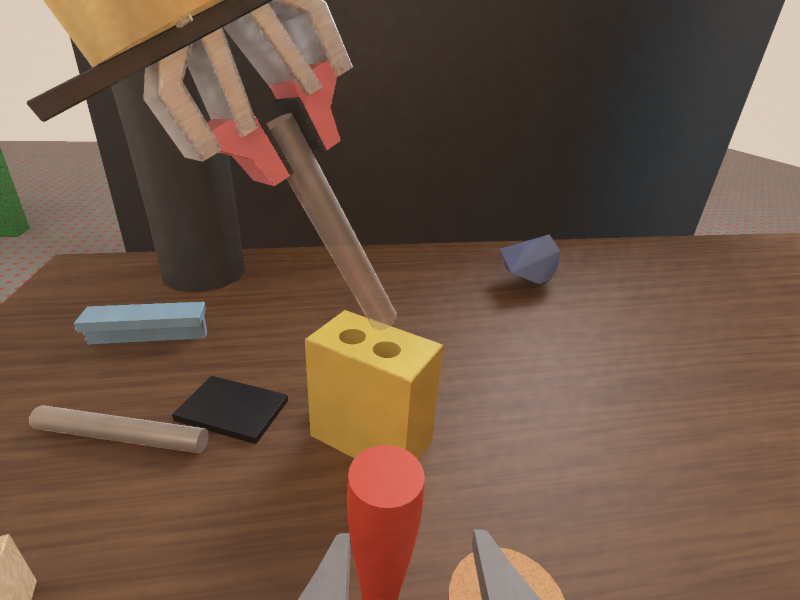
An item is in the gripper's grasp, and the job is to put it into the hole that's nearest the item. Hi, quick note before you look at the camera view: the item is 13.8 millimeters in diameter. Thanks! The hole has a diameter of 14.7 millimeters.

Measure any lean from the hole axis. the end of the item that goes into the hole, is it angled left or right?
right
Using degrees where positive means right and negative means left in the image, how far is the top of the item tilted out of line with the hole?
-24°
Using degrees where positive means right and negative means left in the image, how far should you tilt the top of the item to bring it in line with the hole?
24°
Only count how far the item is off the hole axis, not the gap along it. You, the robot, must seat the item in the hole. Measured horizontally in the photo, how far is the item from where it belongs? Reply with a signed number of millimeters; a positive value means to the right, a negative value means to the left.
-1.7 mm
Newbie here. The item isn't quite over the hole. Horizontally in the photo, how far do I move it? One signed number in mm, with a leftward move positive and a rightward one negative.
-1.7 mm
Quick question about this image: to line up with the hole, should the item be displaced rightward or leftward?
It should be displaced rightward.
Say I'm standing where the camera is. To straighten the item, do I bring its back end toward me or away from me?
Away
